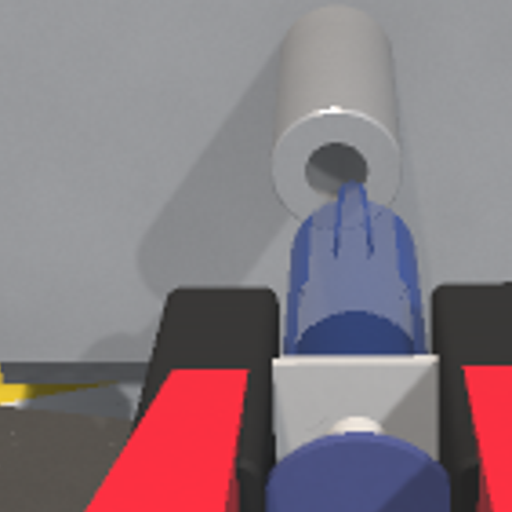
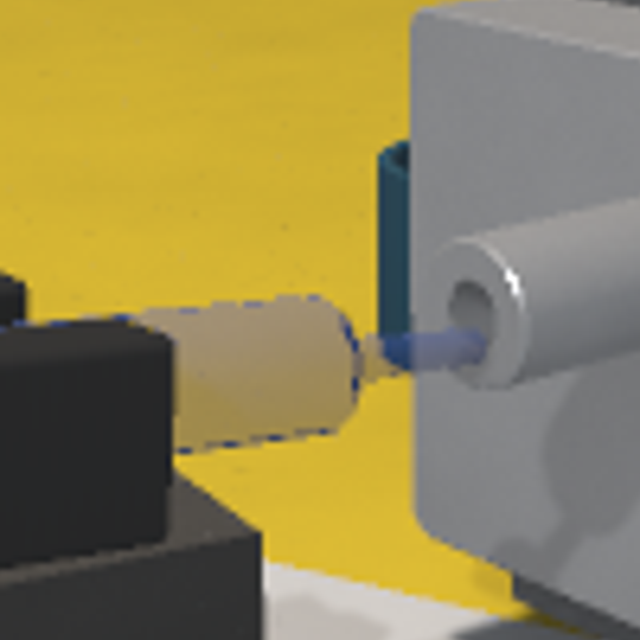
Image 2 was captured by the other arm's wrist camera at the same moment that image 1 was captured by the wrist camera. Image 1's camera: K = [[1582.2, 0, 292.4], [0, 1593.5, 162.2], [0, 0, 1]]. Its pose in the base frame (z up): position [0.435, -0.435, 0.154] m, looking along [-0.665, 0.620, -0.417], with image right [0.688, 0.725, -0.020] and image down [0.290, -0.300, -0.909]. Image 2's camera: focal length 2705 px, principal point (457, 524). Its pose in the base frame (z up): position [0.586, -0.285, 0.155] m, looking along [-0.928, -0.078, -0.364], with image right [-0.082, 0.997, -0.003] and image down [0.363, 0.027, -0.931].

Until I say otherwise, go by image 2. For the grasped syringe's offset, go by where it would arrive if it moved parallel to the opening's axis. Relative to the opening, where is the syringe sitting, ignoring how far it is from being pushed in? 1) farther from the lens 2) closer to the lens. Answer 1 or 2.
2
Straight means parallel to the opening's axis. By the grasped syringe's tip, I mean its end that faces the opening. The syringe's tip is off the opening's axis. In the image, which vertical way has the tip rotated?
Down
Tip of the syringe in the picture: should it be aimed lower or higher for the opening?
higher
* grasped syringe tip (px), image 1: (352, 195)
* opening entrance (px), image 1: (336, 171)
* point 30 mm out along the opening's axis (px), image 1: (336, 288)
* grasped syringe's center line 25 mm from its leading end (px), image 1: (353, 270)
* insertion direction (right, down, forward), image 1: [0.02, -0.42, 0.91]
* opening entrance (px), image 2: (472, 315)
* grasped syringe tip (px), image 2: (475, 346)
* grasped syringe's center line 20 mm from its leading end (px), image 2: (329, 363)
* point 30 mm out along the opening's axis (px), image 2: (249, 372)
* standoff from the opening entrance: 1 mm
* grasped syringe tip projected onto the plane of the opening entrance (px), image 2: (484, 343)
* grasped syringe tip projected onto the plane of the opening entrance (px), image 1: (352, 190)
